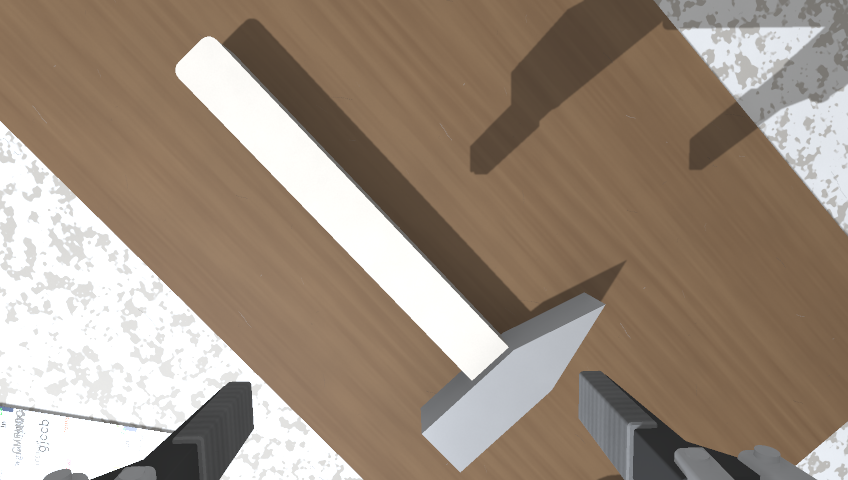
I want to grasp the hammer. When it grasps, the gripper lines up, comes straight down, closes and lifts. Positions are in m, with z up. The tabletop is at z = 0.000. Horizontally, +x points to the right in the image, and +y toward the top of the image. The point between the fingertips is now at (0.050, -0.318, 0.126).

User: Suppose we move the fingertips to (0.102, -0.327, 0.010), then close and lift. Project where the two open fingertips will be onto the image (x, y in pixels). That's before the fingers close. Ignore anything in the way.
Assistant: (413, 327) and (593, 322)

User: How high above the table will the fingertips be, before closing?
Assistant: 0.010 m

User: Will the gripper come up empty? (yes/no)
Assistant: yes

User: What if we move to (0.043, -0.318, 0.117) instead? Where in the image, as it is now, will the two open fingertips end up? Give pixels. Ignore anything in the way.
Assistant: (240, 393) and (547, 384)
